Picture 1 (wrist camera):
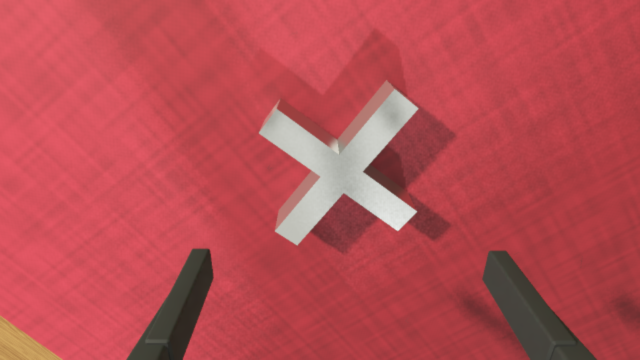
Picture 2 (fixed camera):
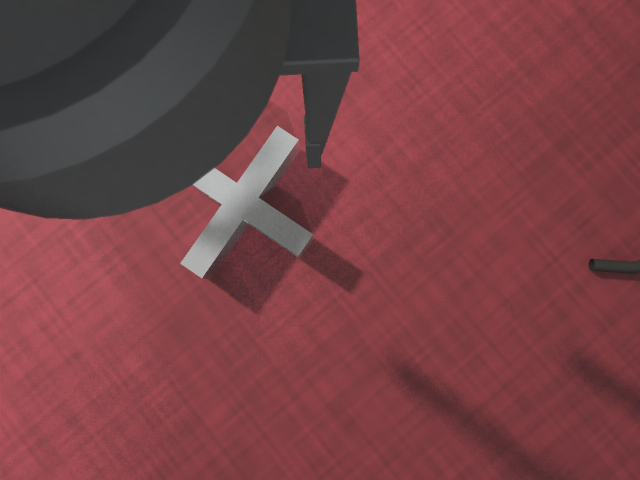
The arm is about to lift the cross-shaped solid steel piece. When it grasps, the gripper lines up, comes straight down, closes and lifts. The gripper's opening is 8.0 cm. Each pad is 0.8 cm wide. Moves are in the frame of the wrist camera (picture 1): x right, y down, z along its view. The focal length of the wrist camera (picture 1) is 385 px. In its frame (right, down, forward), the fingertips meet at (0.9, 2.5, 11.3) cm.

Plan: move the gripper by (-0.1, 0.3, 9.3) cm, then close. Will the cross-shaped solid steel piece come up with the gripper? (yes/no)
no

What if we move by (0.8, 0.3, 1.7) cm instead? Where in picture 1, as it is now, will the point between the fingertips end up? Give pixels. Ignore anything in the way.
(369, 261)
